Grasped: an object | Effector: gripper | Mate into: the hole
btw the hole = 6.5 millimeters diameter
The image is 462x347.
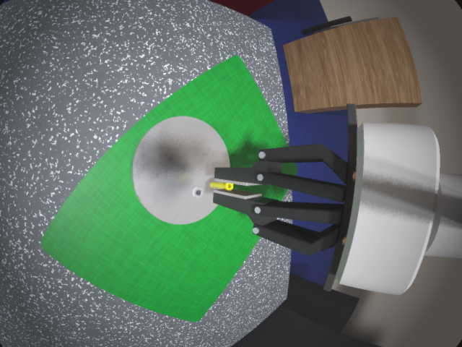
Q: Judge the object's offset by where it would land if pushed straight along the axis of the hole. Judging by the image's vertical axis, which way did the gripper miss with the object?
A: Up

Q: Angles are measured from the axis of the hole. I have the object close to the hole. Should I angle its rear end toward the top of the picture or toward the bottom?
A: Bottom

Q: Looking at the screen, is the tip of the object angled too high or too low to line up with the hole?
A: Too low

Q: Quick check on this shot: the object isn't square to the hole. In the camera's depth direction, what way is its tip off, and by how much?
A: Away from the camera, 5°

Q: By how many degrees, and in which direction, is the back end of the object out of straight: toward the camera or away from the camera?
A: 5°, toward the camera
